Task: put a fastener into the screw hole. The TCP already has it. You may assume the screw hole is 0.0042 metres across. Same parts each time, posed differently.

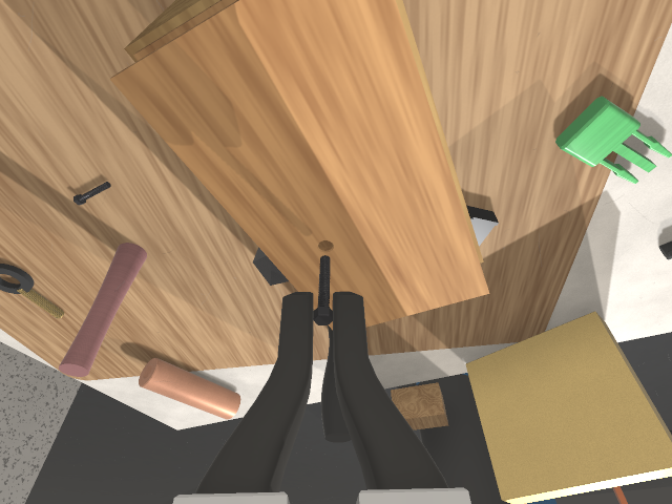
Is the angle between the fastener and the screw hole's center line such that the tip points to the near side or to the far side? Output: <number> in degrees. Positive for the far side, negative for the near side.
2

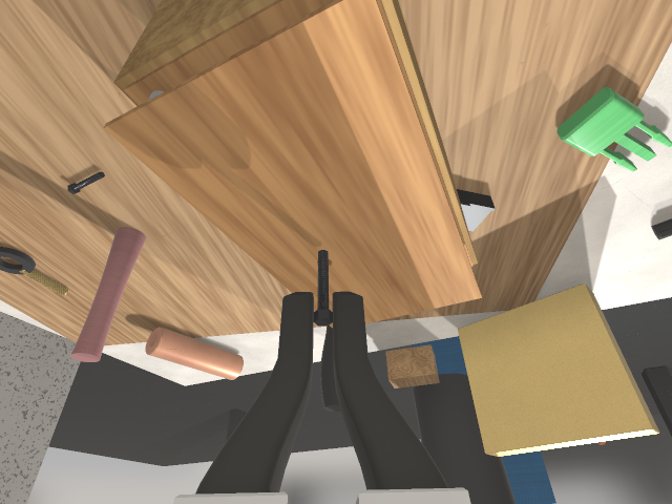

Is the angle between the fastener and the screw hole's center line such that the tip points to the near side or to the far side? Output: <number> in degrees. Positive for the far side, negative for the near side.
0

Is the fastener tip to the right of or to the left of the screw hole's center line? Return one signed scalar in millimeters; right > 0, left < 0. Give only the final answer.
-0.3

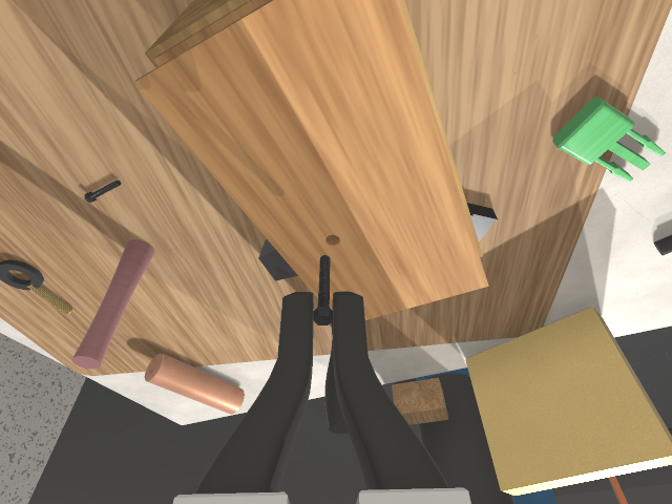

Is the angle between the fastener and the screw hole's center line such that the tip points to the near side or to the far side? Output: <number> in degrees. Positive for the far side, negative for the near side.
2

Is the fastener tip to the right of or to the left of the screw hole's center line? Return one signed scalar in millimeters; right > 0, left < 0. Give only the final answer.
-2.2

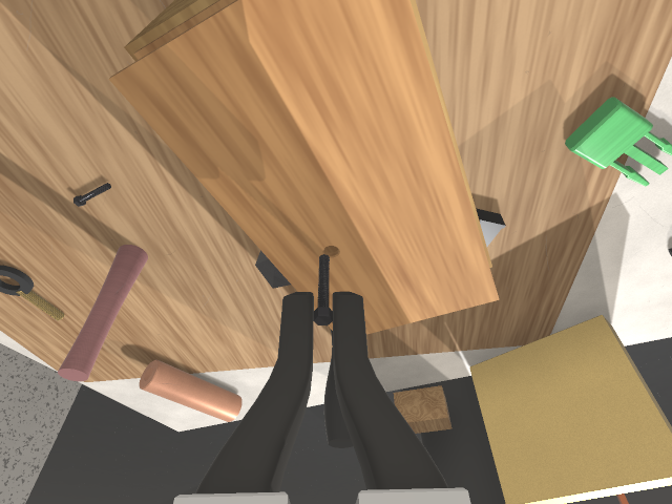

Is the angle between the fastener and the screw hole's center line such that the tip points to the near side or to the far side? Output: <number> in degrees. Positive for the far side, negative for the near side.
0

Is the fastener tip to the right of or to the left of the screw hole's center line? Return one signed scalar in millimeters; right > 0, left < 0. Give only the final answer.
-1.9

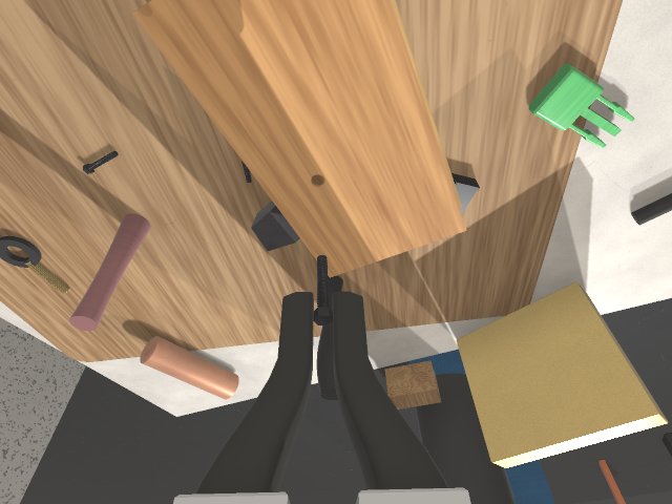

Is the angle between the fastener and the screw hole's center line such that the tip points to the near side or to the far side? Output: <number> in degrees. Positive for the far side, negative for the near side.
-1

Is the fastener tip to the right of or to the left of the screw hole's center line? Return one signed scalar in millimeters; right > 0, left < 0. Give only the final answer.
1.6

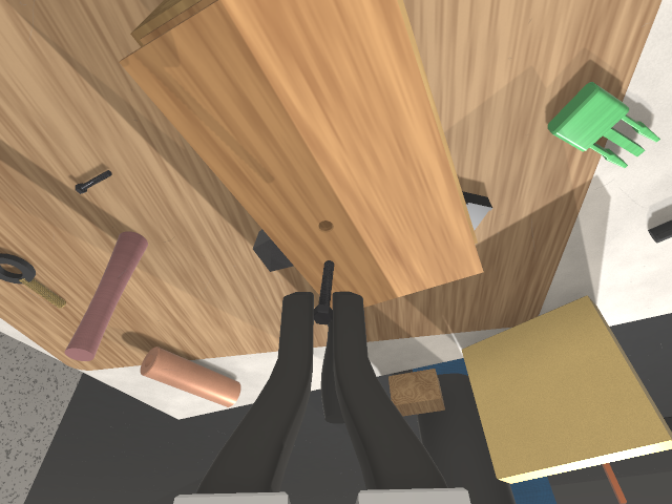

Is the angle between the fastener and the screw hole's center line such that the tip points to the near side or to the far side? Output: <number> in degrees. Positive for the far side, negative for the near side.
10

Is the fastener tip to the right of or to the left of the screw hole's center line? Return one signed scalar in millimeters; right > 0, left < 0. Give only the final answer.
1.0

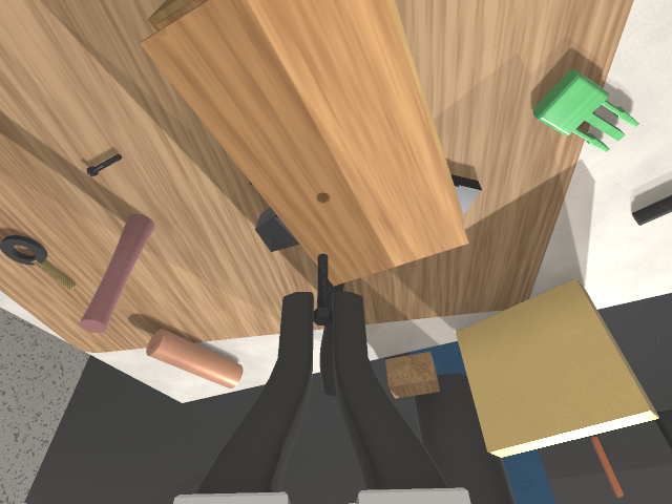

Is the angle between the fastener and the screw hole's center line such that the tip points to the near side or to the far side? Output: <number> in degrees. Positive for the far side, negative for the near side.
0

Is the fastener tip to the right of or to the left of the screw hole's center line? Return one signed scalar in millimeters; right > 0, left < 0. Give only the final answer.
0.0

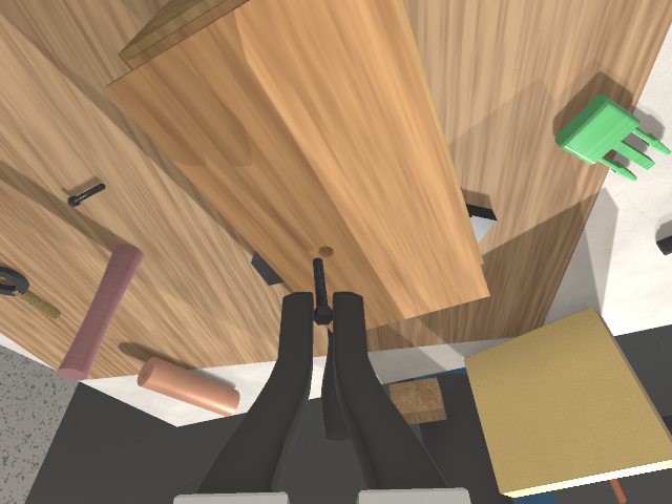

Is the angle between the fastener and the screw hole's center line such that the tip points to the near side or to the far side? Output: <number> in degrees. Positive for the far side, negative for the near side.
6

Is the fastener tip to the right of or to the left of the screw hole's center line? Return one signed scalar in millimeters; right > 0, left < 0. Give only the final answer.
-2.3
